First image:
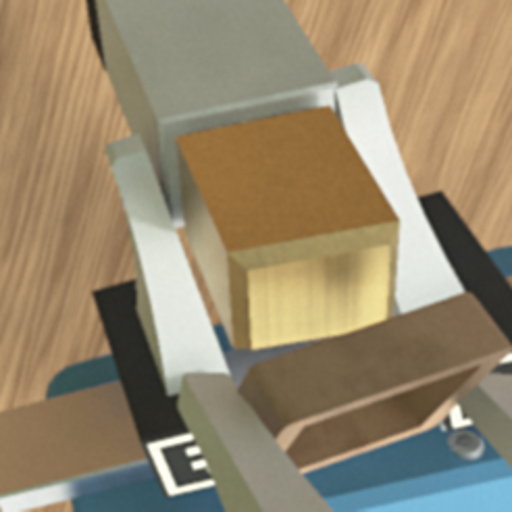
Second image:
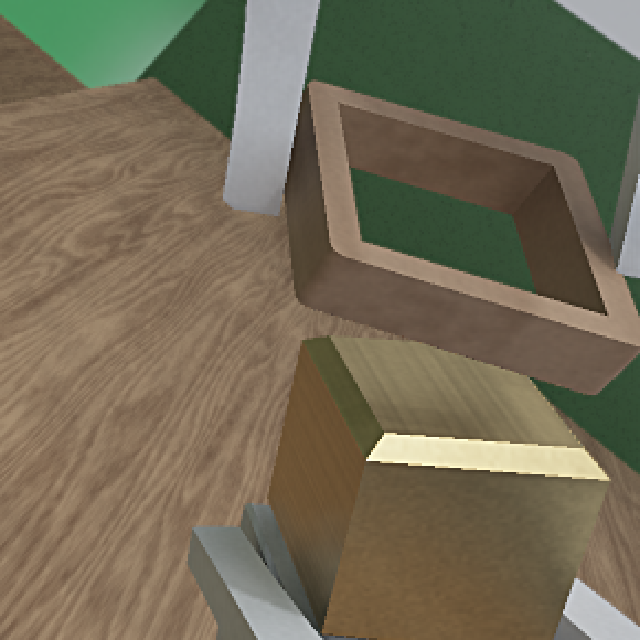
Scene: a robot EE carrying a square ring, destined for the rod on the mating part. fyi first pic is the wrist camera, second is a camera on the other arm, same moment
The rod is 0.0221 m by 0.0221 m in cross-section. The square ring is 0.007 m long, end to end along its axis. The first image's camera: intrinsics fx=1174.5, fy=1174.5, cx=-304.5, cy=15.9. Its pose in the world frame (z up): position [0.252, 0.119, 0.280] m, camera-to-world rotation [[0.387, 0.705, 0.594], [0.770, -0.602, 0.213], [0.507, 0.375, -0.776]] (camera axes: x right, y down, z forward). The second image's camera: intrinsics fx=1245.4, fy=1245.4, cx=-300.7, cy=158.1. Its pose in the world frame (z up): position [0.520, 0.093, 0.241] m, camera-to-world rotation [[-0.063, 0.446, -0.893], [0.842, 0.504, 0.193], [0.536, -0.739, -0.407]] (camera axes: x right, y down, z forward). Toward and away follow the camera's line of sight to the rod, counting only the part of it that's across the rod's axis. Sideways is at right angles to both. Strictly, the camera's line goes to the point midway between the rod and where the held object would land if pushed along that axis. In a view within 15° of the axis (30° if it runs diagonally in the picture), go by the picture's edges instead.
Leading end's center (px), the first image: (329,371)
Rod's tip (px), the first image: (318,299)
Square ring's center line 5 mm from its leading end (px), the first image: (353,408)
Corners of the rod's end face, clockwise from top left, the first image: (247,270), (390,244), (385,326), (251,349)
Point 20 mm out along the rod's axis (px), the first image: (383,428)
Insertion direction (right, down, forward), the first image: [0.01, -0.62, 0.79]
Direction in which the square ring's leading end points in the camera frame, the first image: [-0.27, -0.74, 0.62]
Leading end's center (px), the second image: (422,252)
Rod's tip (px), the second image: (447,388)
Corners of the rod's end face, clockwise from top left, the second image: (329,335), (503,347), (583,448), (384,433)
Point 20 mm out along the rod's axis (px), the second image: (495,217)
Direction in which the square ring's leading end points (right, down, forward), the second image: [-0.15, 0.73, 0.66]
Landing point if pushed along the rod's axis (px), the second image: (394,363)
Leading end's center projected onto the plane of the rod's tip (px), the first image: (288,285)
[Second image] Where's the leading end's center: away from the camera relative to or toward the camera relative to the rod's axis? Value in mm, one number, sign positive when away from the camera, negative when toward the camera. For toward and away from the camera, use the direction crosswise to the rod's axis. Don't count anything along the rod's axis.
2
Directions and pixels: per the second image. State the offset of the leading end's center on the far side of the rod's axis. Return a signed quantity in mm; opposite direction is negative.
2
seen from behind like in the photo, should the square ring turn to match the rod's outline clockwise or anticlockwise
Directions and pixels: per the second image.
anticlockwise
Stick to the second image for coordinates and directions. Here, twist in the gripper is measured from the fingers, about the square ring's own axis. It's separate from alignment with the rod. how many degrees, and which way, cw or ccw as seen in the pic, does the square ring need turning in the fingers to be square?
8.5° cw
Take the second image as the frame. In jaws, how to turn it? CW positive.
+8.5°
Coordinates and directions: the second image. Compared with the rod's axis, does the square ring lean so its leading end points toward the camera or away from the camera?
Away
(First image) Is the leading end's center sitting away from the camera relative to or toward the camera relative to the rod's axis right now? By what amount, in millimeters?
Toward, 5 mm
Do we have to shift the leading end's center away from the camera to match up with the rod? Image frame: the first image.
Yes
